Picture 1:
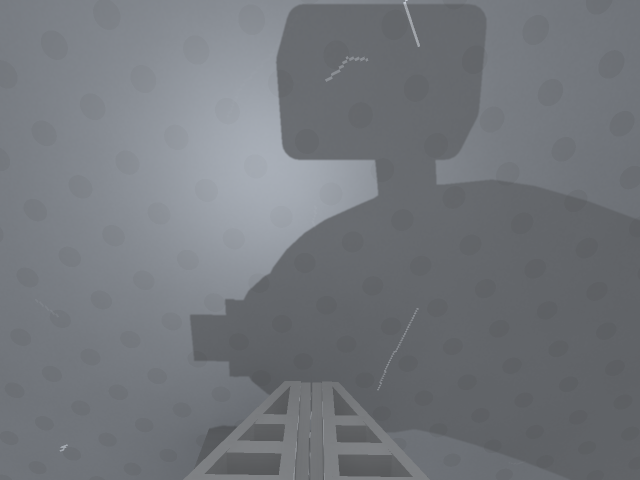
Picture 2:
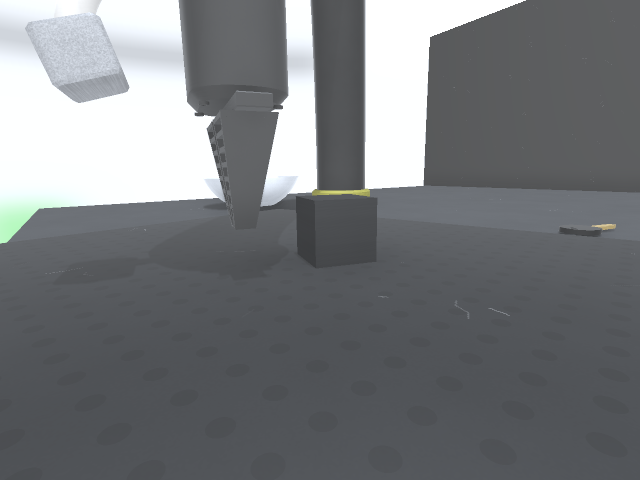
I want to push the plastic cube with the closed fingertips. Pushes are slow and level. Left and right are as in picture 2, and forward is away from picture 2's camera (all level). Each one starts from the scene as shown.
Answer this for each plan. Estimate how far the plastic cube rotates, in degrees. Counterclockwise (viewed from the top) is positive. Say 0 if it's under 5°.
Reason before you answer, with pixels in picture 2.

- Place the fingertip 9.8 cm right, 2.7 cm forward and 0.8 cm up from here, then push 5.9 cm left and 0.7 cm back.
Center of mass: (334, 227)
Path: (407, 205) to (314, 208)
Looking along the push, its line passes 1.8 cm right of the center of mass.
Pushing on the right turns it counterclockwise.
Answer: 47

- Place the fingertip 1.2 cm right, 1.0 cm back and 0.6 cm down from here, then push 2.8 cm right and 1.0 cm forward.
Center of mass: (334, 227)
Path: (262, 241) to (314, 237)
Looking along the push, its line passes 0.1 cm left of the center of mass.
That leaves almost no lever to turn it.
Answer: 0

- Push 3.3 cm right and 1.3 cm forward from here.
Center of mass: (334, 227)
Path: (243, 227) to (303, 222)
Looking along the push, its line passes 1.7 cm left of the center of mass.
Pushing on the left turns it clockwise.
Answer: -6
